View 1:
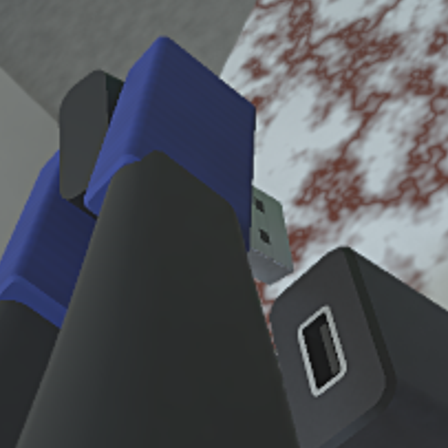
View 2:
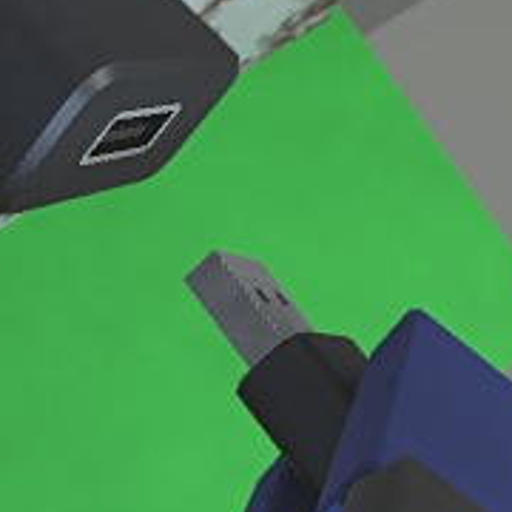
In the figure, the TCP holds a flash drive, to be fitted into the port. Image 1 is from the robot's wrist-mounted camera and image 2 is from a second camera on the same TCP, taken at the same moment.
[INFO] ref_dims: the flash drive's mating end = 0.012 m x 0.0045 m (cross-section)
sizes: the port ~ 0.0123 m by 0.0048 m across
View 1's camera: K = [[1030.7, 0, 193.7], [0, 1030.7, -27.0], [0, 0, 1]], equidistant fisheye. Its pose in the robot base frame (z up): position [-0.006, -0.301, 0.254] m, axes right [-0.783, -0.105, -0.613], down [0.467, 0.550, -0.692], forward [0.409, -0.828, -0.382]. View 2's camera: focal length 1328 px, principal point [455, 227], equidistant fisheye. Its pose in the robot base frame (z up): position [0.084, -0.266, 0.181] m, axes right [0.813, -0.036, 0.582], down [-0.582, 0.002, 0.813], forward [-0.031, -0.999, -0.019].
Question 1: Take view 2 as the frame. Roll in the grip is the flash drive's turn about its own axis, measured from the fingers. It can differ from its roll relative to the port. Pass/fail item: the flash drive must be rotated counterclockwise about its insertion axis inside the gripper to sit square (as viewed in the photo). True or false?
True
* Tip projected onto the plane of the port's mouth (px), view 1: [343, 285]
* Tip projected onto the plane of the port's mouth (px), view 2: [130, 174]
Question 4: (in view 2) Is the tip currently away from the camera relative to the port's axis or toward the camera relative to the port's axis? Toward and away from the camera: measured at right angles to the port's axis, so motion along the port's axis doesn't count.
Away
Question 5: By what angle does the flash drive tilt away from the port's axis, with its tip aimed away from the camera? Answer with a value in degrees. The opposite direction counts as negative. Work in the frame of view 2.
8.7
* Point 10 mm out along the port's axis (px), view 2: [204, 206]
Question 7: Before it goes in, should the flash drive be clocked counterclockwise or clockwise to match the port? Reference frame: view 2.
counterclockwise
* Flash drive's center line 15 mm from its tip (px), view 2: [312, 385]
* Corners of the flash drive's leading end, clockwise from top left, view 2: [180, 278], [214, 247], [260, 259], [229, 287]
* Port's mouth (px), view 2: [132, 133]
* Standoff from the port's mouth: 14 mm
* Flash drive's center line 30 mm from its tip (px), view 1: [117, 152]
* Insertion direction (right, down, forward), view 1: [0.75, 0.57, 0.34]
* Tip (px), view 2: [222, 268]
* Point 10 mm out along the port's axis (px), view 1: [270, 321]
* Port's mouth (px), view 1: [321, 350]
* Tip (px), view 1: [276, 243]
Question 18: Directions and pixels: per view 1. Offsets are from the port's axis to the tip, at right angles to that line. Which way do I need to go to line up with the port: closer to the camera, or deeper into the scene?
Closer to the camera.
